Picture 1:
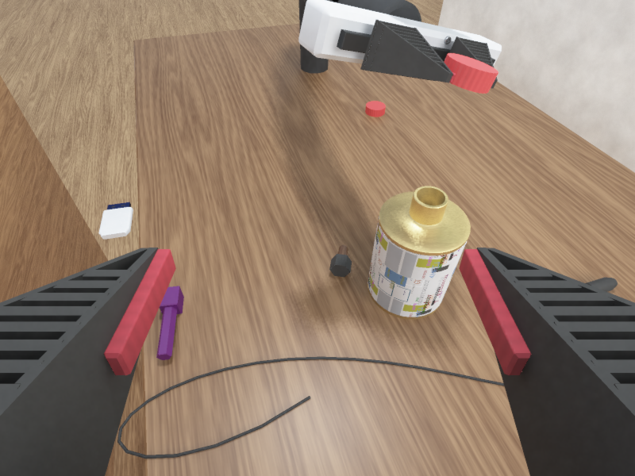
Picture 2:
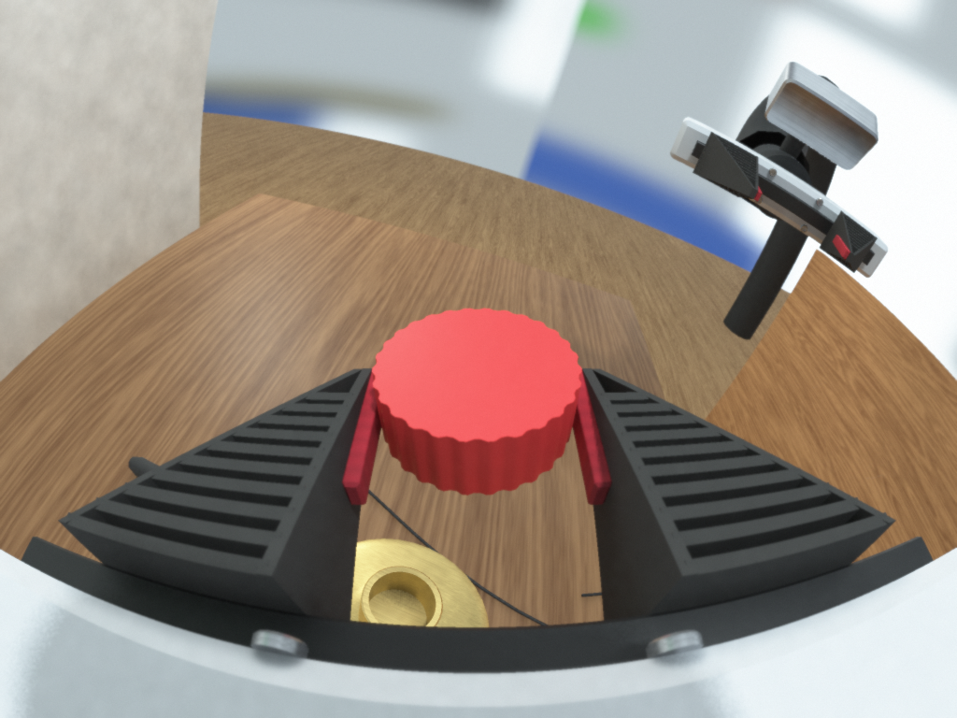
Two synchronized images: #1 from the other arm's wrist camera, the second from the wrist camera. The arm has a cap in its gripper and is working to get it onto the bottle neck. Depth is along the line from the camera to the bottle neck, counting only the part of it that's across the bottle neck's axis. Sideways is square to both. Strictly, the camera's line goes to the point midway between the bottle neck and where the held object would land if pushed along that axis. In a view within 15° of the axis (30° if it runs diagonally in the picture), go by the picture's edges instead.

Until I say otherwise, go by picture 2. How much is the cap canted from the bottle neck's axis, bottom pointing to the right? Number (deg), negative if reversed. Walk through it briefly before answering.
Bottom at [476, 417]
10 mm back along its center line: [476, 369]
If it were straight, that would be at [495, 371]
The difference has a component of 17.6 px to the left
At about 6.81 px/mm, that's 17.6 / 6.81 = 2.6 mm
Its back end leans asin(2.6 / 10) = 15° that way, so its bottom points to the right
Answer: 15
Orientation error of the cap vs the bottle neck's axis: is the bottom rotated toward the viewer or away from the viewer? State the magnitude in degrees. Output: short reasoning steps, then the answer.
Bottom at [476, 417]
10 mm back along its center line: [476, 369]
If it were straight, that would be at [495, 371]
The difference has a component of 3.1 px toward the viewer
At about 4.09 px/mm, that's 3.1 / 4.09 = 0.8 mm
Its back end leans asin(0.8 / 10) = 5° that way, so its bottom points away from the viewer
Answer: 5° away
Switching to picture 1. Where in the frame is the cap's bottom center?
[463, 82]
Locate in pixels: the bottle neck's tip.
[430, 196]
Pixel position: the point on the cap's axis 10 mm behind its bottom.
[471, 65]
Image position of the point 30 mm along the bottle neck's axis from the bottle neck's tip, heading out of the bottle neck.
[440, 162]
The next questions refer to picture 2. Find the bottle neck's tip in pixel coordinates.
[402, 601]
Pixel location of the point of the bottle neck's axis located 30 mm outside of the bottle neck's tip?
[418, 563]
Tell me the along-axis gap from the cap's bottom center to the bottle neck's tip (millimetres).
86.3
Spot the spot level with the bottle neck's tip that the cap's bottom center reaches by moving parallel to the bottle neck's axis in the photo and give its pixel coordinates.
[402, 602]
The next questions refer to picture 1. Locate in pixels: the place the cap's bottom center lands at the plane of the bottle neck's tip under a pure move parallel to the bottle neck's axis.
[430, 196]
